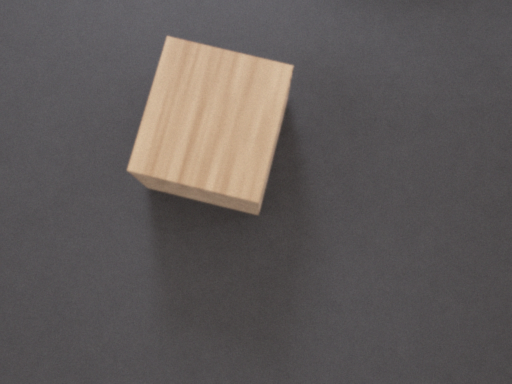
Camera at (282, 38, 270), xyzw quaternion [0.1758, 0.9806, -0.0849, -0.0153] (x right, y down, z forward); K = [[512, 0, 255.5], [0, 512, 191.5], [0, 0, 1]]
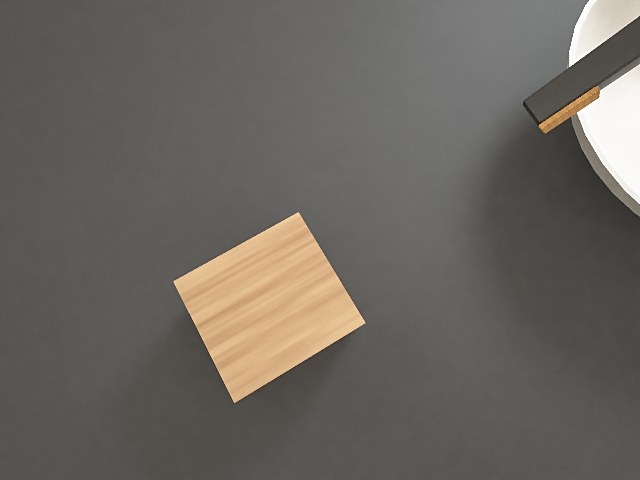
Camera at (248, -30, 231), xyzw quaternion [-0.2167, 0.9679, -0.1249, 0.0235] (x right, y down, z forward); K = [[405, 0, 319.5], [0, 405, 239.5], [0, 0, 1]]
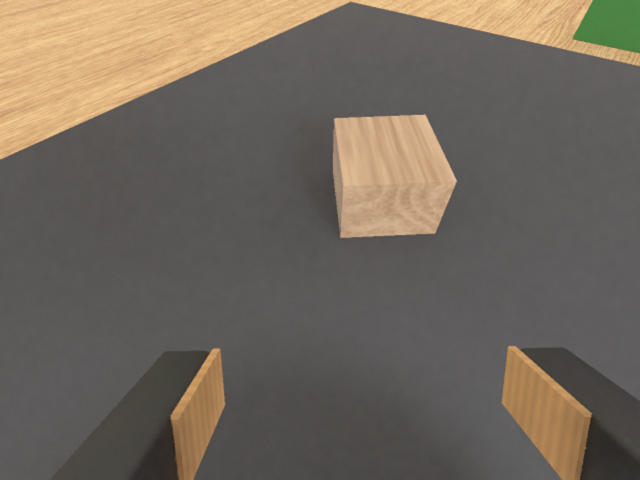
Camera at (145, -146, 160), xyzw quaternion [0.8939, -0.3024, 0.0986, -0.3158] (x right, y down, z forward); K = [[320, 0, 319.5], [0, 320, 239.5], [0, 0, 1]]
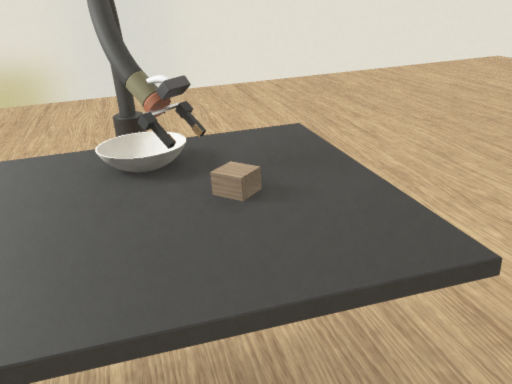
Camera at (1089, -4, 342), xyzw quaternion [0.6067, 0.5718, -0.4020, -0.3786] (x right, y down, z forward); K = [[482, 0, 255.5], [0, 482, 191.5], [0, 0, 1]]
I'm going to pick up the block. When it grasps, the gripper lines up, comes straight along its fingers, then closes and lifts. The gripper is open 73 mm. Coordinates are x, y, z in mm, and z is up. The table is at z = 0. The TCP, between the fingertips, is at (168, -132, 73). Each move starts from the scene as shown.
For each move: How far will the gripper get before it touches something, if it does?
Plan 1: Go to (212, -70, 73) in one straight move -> All the way
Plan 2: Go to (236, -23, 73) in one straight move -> All the way
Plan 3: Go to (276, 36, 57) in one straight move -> All the way
